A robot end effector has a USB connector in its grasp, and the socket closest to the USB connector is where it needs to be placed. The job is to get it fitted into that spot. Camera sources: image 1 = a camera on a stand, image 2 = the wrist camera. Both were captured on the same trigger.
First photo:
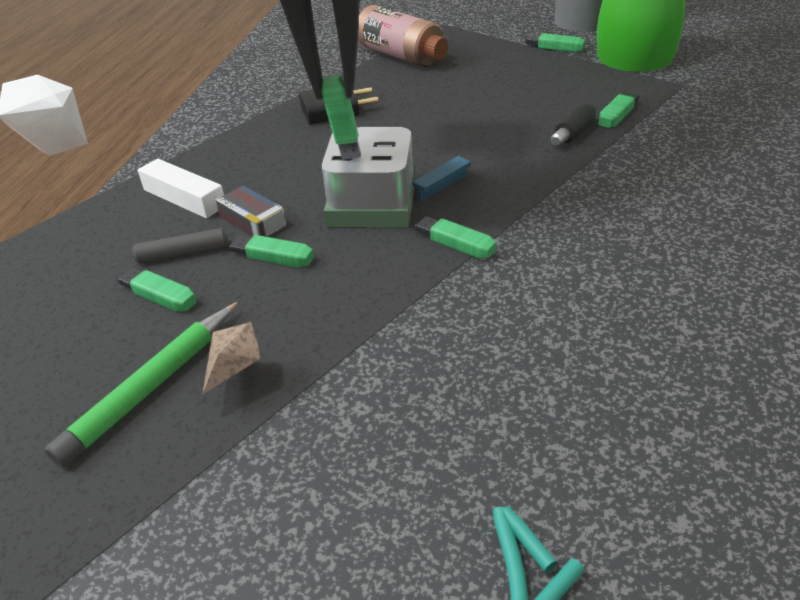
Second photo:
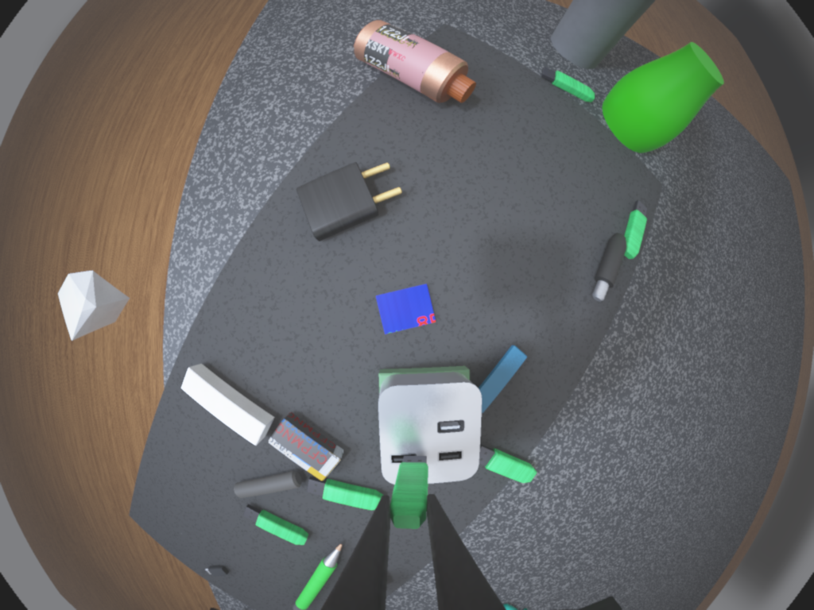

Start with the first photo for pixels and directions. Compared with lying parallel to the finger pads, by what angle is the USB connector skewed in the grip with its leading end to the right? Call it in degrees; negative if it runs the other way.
6

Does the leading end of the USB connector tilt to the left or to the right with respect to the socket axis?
right

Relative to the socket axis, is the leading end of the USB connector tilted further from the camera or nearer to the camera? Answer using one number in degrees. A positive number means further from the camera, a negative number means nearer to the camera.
-1

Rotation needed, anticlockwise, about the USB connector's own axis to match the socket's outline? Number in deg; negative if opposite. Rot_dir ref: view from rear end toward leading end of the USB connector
0

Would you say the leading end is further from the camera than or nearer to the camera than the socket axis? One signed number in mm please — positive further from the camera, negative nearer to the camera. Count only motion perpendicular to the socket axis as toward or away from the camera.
-1.4
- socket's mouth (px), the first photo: (342, 158)
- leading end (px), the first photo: (351, 157)
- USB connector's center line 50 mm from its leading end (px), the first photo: (332, 81)
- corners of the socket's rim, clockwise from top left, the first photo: (332, 156), (352, 156), (351, 160), (331, 160)
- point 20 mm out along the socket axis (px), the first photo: (338, 129)
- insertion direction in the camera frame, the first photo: [0.05, 0.76, 0.65]
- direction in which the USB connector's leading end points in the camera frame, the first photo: [0.18, 0.75, 0.63]
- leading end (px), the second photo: (415, 459)
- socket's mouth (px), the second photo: (403, 458)
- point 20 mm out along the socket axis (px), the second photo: (404, 478)
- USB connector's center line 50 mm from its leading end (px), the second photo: (407, 518)
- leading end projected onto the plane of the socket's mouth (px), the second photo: (415, 458)
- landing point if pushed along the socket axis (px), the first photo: (351, 158)
